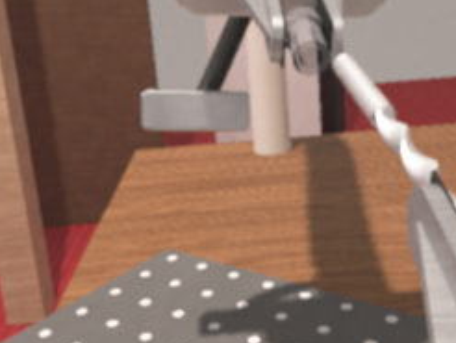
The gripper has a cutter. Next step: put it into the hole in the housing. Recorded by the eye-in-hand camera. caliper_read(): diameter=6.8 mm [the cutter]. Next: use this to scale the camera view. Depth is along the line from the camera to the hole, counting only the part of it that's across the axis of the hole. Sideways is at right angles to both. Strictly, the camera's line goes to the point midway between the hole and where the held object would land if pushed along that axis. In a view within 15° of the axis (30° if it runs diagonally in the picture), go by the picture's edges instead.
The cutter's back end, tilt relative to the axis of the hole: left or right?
right
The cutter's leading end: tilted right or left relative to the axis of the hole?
left
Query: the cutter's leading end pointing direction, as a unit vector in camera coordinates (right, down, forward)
[-0.13, -0.48, 0.87]
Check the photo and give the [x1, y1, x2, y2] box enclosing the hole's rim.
[299, 47, 322, 68]
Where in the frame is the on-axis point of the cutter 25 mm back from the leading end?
[368, 97]
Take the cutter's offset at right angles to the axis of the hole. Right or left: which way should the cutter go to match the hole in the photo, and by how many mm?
Left, 8.7 mm
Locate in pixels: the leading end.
[342, 63]
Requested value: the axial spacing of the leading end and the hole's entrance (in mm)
10.3
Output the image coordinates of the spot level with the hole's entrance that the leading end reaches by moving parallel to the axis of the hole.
[337, 51]
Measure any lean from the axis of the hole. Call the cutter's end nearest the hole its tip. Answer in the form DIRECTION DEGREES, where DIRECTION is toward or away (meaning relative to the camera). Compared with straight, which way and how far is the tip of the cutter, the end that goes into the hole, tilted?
toward 3
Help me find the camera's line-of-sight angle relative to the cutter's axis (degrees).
29
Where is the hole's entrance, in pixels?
[311, 58]
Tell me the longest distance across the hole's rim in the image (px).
23
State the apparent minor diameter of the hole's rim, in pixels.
21
